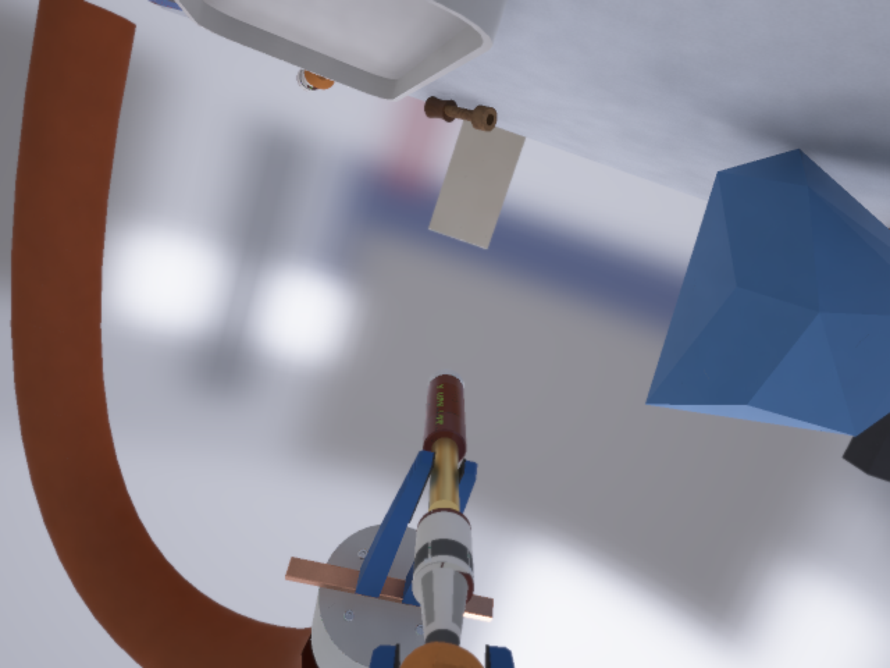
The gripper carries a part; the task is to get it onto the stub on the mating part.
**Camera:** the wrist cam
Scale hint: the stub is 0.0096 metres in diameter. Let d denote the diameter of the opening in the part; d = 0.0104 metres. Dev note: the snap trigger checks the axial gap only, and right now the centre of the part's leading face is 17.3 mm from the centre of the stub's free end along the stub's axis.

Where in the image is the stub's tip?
[443, 513]

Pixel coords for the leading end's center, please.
[444, 529]

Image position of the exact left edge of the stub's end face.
[428, 513]

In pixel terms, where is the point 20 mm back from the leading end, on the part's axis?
[443, 583]

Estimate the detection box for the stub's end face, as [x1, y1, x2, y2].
[428, 499, 459, 526]

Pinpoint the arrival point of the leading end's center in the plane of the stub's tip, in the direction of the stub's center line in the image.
[444, 492]

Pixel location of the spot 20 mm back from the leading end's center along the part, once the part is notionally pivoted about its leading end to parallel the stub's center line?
[443, 583]

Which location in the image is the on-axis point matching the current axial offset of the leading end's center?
[443, 552]

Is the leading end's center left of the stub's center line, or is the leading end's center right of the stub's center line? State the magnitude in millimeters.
right, 0.1 mm

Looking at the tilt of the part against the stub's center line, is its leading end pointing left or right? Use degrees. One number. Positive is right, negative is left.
0

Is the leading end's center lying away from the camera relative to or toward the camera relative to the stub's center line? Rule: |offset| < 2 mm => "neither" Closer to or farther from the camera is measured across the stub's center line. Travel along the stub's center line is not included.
toward

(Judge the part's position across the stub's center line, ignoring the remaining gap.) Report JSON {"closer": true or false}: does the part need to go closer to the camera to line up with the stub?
{"closer": false}
